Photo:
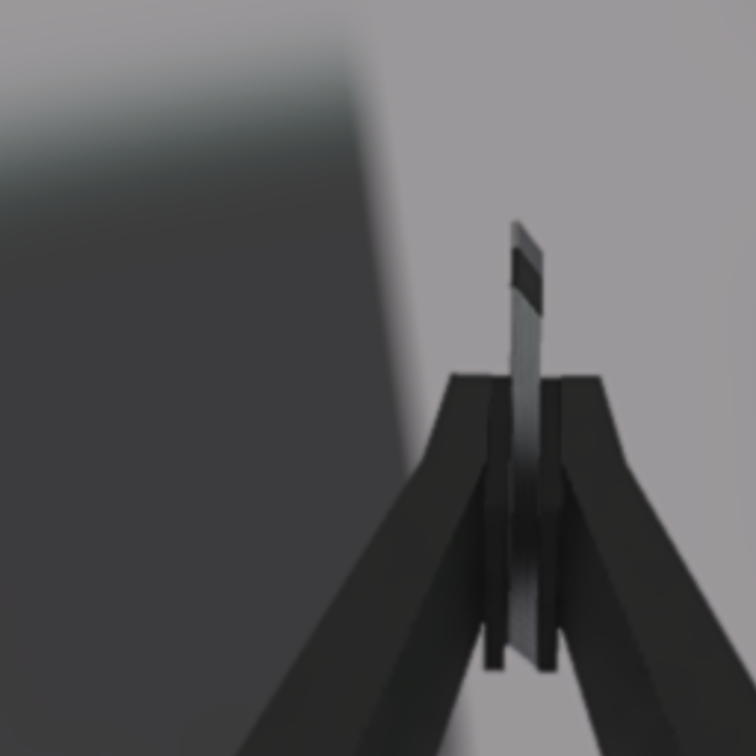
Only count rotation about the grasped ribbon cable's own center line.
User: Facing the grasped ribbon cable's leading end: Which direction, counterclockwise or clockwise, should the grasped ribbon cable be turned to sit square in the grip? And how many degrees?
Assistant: Counterclockwise, 24°

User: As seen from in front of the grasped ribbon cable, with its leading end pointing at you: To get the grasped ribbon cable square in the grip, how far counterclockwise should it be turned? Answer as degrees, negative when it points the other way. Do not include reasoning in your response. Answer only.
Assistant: 24
